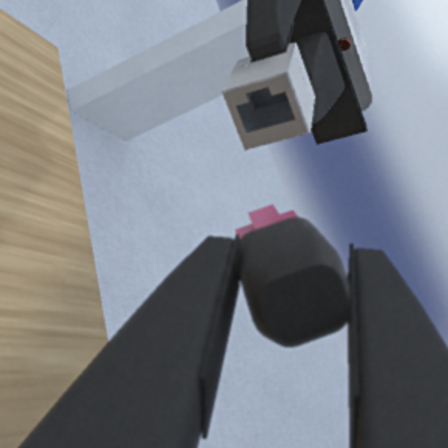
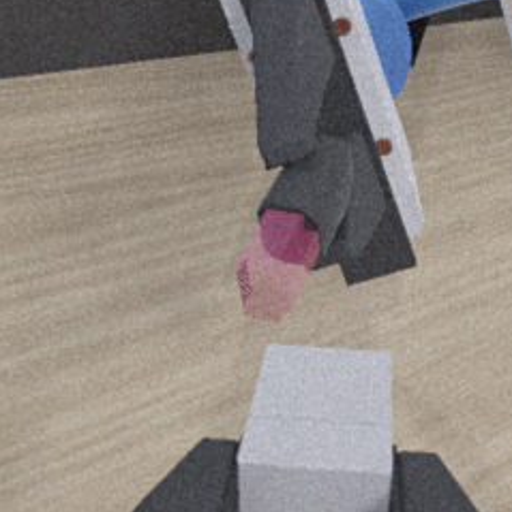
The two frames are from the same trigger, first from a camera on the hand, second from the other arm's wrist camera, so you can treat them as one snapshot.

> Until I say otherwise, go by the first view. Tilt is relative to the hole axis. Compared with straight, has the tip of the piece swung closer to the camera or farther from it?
farther
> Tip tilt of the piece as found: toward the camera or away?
As found, the tip is tilted 23° away from the camera.
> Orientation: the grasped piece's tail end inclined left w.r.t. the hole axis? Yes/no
No
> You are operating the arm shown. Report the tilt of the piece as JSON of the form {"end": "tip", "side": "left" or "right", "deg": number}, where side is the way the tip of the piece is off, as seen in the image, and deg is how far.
{"end": "tip", "side": "left", "deg": 9}
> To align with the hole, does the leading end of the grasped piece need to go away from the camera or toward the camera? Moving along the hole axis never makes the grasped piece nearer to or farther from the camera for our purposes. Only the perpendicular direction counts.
Toward
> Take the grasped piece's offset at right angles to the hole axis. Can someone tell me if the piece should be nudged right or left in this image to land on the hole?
It should be nudged left.
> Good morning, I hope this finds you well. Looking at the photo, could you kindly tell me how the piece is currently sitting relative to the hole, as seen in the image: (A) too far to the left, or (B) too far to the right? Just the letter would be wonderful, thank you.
B
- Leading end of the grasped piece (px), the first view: [269, 235]
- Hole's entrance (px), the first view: [265, 112]
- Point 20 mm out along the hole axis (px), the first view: [253, 151]
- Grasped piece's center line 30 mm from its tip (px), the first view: [295, 286]
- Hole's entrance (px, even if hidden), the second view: [327, 401]
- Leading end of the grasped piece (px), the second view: [257, 295]
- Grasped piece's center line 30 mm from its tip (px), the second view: [316, 184]
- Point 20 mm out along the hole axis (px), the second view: [336, 327]
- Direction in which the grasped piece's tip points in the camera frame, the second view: [-0.36, 0.60, -0.71]
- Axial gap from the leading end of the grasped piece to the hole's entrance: 30 mm
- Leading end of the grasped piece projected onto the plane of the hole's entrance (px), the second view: [226, 396]
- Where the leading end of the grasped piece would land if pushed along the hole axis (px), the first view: [283, 164]
